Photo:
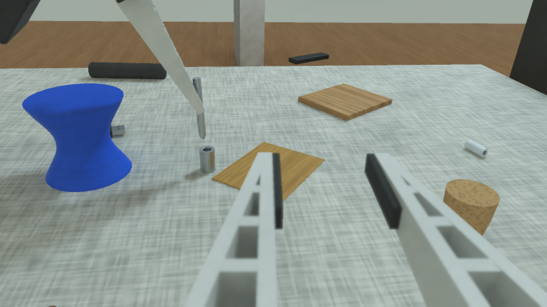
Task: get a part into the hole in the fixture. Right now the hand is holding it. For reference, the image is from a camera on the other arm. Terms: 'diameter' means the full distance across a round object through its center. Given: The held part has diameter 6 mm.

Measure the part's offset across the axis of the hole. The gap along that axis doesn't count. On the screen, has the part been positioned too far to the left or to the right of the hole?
It has been positioned too far to the left.

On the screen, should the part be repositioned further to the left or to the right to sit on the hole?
It should be repositioned further to the right.

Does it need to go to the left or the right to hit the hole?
right

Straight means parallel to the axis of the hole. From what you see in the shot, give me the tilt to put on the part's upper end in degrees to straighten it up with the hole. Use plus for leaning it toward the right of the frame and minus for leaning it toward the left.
3°
